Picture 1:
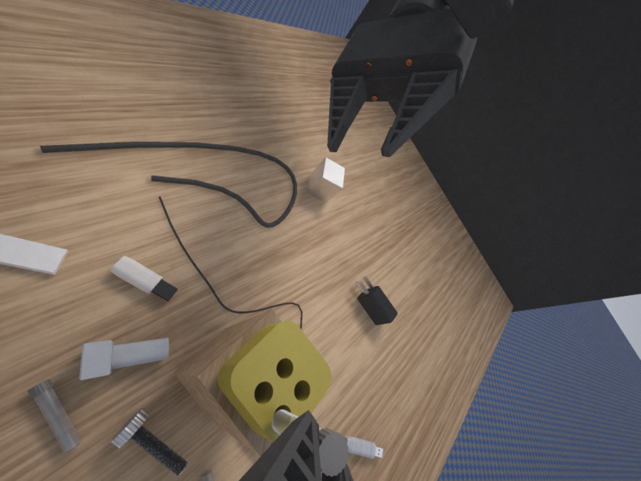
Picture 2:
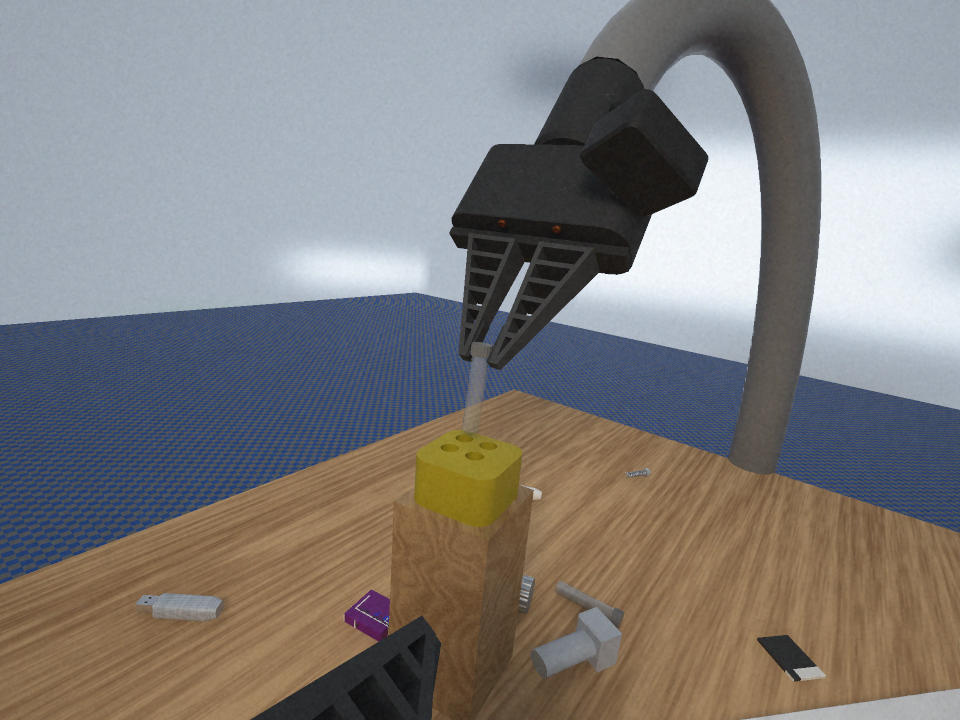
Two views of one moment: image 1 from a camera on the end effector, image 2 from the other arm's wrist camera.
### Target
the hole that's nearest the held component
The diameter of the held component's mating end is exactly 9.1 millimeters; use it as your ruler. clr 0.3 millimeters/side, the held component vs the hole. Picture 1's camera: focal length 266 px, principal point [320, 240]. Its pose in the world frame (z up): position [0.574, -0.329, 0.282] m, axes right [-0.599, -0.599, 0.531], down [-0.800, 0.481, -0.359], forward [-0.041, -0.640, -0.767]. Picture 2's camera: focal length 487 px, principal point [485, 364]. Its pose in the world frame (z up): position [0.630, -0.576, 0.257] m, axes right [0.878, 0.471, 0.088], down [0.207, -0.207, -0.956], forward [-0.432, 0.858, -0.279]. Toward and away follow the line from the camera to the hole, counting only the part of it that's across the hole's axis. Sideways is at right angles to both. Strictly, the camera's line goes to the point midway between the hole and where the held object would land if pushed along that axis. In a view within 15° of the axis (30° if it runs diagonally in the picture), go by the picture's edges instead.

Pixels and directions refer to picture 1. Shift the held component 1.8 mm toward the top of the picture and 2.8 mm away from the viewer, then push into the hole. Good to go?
No. Tilt the held component's back end 4° toward the top of the picture and 3° away from the viewer, pivoting on its tip. Then make that move, and slide it straight in.

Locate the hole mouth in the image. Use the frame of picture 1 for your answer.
[282, 416]

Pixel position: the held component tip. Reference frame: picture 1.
[280, 420]

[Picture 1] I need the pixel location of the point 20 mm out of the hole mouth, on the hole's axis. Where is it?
[302, 423]

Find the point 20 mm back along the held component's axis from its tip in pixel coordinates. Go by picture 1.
[297, 431]

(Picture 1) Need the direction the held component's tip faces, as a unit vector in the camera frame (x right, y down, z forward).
[-0.47, 0.33, 0.82]

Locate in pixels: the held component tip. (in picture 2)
[470, 430]

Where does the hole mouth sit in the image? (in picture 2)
[464, 438]

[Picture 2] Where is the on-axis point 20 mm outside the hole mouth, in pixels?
[467, 404]

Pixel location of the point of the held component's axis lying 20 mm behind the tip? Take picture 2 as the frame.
[475, 395]

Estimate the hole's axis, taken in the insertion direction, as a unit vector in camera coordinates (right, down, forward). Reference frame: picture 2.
[-0.09, 0.96, 0.28]

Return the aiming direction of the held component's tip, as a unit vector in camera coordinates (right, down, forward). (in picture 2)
[-0.14, 0.97, 0.22]

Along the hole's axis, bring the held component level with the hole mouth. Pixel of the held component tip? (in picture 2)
[469, 437]

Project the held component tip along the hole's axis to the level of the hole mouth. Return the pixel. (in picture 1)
[276, 419]

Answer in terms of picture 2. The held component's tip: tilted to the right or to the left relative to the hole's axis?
left

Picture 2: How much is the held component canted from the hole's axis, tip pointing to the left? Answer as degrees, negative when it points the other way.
3
